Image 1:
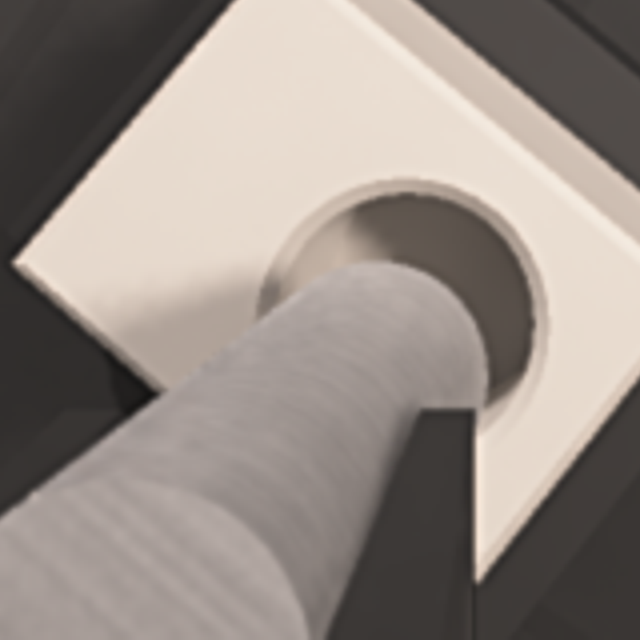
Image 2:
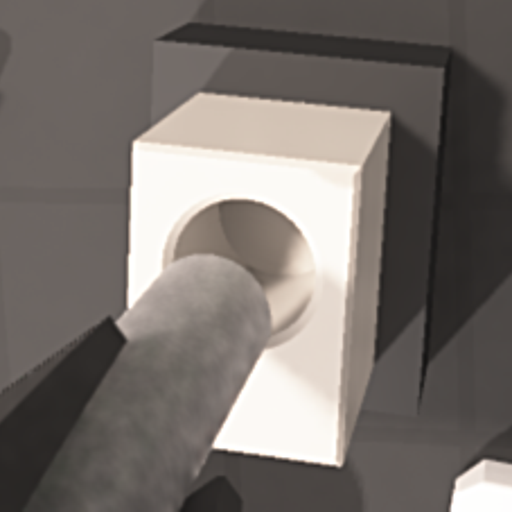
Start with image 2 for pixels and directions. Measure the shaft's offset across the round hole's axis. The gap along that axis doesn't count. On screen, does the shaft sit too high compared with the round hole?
Yes
